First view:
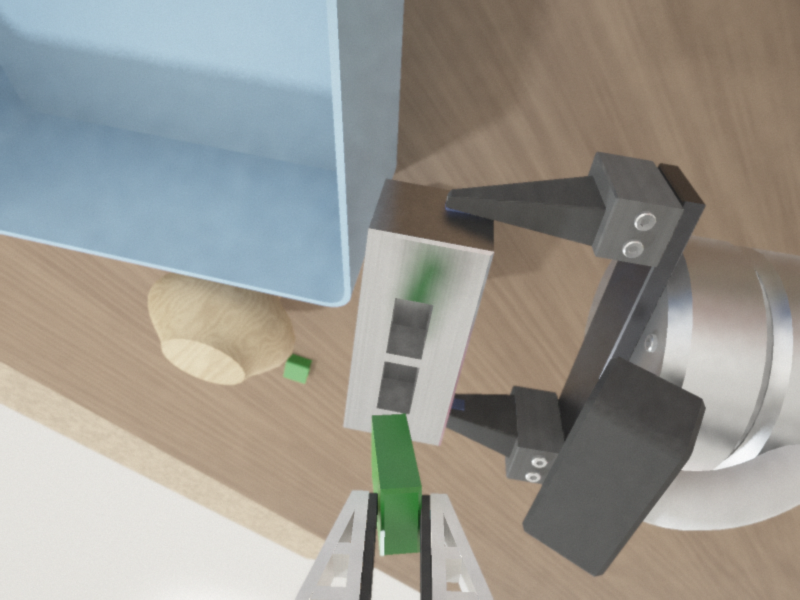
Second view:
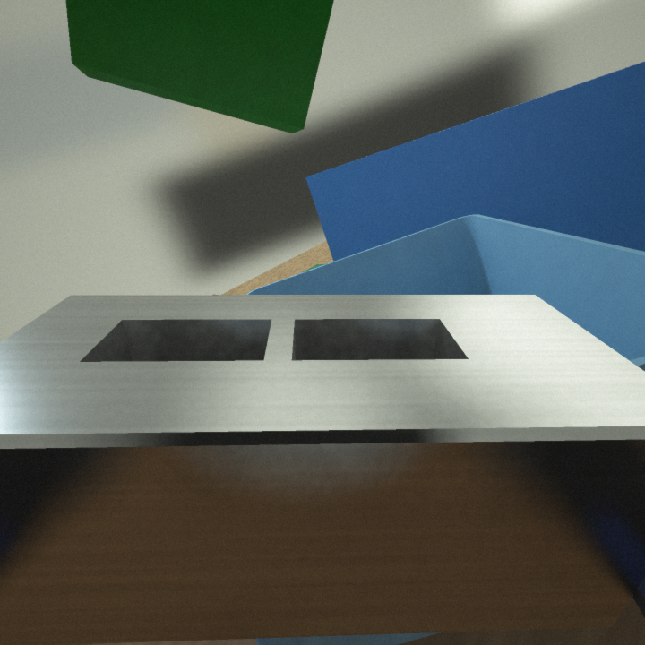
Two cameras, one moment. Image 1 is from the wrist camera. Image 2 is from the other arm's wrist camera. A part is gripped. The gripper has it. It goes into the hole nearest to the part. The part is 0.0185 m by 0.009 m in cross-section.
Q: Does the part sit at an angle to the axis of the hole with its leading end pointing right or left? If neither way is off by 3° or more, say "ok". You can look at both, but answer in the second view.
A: left
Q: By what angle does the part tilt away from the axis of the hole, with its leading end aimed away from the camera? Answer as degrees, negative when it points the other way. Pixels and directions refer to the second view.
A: 15
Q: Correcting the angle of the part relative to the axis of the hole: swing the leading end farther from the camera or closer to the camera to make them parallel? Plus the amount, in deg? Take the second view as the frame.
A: closer, 15°
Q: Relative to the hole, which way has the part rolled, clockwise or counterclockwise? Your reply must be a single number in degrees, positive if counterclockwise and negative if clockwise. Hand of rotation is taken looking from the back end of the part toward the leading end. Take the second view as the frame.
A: 8
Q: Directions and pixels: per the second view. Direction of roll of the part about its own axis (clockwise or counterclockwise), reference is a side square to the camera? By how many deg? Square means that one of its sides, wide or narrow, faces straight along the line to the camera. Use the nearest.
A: clockwise, 5°
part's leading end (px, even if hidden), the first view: (388, 442)
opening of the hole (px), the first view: (397, 388)
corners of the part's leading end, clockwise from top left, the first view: (374, 416), (402, 414), (401, 467), (374, 469)
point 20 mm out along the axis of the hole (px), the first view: (388, 439)
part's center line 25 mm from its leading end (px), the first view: (398, 508)
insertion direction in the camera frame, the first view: [0.12, -0.58, 0.81]
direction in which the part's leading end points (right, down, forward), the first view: [-0.11, -0.38, 0.92]
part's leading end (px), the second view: (202, 99)
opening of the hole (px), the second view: (186, 338)
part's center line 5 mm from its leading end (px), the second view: (207, 35)
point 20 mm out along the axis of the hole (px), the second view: (157, 163)
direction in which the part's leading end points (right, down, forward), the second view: [-0.28, 0.77, 0.58]
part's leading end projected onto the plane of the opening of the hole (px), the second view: (228, 338)
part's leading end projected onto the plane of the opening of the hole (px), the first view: (400, 376)
